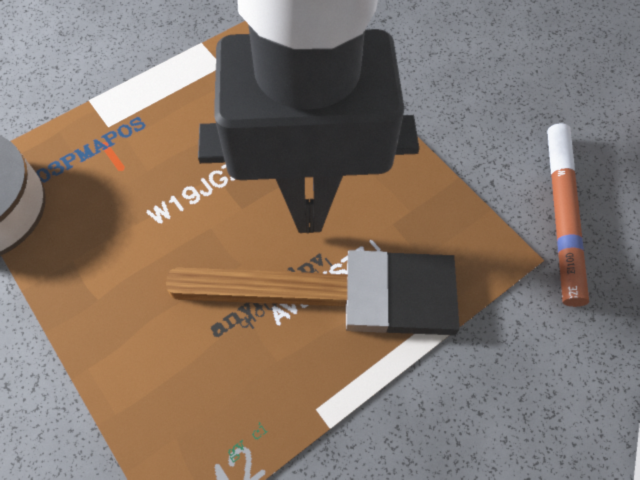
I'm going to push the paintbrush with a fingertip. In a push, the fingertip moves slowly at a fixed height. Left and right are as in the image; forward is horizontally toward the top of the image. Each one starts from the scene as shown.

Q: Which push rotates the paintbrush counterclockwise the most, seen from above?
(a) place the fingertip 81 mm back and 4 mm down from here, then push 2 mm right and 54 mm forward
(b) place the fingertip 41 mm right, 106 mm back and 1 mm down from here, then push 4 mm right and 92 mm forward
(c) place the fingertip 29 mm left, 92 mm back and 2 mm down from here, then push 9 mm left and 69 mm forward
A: (b)
